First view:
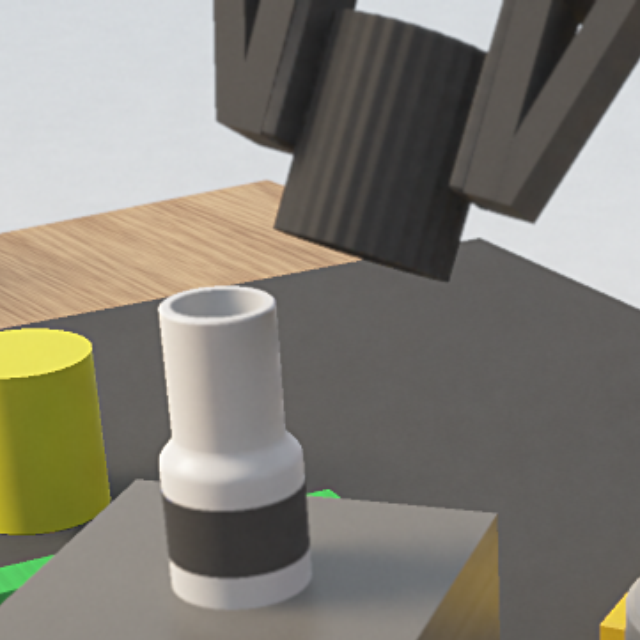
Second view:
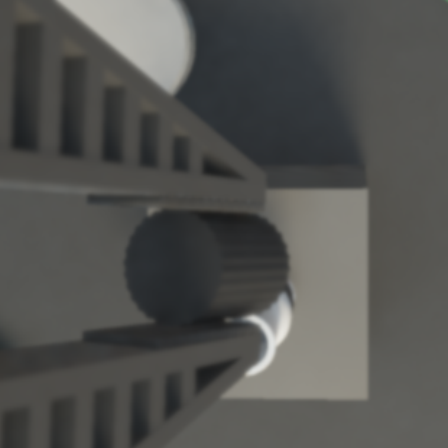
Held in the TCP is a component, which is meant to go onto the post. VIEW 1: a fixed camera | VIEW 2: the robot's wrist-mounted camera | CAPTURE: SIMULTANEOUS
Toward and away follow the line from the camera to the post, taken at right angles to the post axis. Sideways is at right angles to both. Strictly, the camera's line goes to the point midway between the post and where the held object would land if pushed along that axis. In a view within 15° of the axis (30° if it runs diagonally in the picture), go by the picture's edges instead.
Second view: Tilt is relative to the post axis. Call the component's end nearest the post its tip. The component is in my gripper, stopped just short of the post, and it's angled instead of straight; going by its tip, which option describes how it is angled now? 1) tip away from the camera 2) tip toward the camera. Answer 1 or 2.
1
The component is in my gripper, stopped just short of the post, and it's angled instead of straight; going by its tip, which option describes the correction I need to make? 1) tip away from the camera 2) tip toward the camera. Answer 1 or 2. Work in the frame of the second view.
2
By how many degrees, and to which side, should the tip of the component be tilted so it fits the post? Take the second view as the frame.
27° to the left
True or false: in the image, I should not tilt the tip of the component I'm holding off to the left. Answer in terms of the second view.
False
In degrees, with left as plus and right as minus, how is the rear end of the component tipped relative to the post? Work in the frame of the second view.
+27°
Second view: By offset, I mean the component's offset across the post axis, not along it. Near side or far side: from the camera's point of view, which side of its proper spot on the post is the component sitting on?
Near side
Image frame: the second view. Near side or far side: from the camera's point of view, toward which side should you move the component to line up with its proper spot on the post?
Far side
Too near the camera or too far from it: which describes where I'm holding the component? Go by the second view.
Too near the camera.
